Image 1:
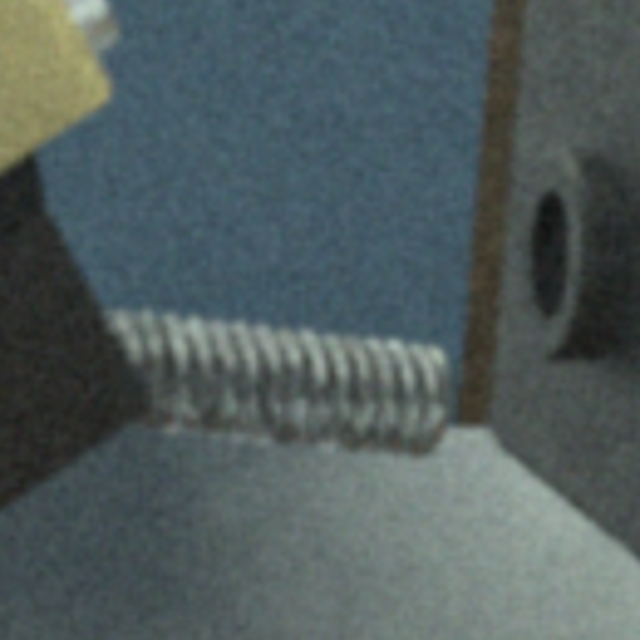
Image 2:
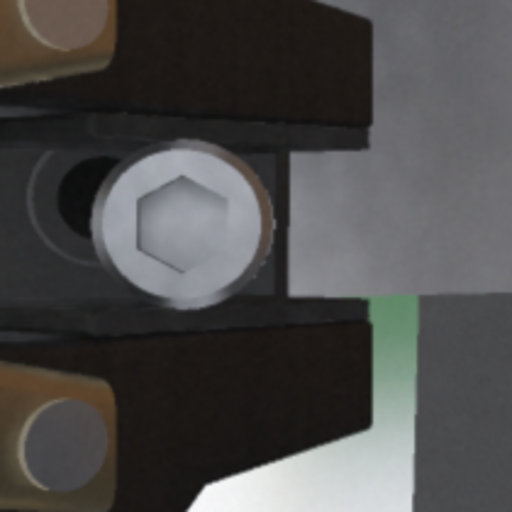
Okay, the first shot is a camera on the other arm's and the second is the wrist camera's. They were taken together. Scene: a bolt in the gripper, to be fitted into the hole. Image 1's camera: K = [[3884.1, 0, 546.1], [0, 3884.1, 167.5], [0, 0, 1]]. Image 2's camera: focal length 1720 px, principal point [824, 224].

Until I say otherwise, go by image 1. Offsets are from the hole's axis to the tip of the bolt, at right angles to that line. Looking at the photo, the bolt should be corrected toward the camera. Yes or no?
Yes
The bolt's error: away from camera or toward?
Away from the camera.
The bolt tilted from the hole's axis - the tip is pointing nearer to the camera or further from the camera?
further
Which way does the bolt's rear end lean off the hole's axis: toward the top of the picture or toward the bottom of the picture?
up
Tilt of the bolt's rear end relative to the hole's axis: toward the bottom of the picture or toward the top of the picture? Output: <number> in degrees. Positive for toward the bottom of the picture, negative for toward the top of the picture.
-5
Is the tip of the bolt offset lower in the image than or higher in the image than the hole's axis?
lower
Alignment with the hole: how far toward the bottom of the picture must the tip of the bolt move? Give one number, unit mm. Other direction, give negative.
-7.9
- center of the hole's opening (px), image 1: [549, 254]
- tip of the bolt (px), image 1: [429, 402]
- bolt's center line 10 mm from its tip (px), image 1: [254, 383]
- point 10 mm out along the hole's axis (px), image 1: [363, 248]
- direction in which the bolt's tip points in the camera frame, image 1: [0.88, 0.12, 0.46]
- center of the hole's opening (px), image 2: [103, 199]
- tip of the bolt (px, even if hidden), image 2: [219, 224]
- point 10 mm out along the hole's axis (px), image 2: [105, 218]
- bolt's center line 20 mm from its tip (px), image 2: [205, 224]
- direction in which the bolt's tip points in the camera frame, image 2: [-0.29, 0.00, 0.96]
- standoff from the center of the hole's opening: 5.4 mm
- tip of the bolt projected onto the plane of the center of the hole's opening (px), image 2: [214, 213]
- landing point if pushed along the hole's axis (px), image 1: [528, 404]
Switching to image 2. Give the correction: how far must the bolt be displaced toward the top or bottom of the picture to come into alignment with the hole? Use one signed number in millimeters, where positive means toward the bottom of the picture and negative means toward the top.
-1.7 mm
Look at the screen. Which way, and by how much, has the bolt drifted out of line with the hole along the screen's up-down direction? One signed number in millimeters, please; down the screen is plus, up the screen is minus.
+1.7 mm
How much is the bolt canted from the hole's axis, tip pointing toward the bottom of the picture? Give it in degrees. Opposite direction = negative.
9
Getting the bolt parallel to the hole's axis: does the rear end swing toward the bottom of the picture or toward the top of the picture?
down
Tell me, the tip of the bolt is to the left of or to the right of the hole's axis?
right
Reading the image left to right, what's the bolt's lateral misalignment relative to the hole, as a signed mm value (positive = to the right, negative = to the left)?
+8.2 mm
